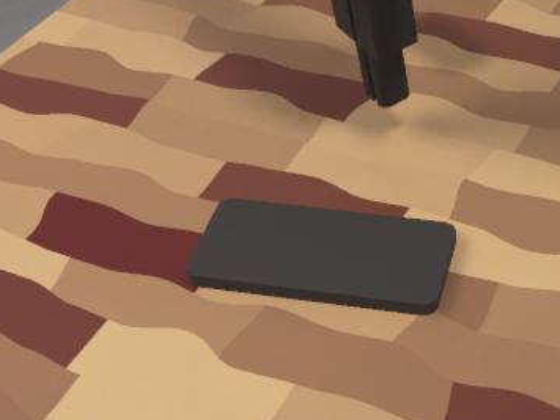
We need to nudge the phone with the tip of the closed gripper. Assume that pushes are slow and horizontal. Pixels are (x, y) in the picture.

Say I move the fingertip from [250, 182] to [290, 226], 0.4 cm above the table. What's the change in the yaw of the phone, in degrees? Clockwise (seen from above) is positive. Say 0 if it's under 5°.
-18
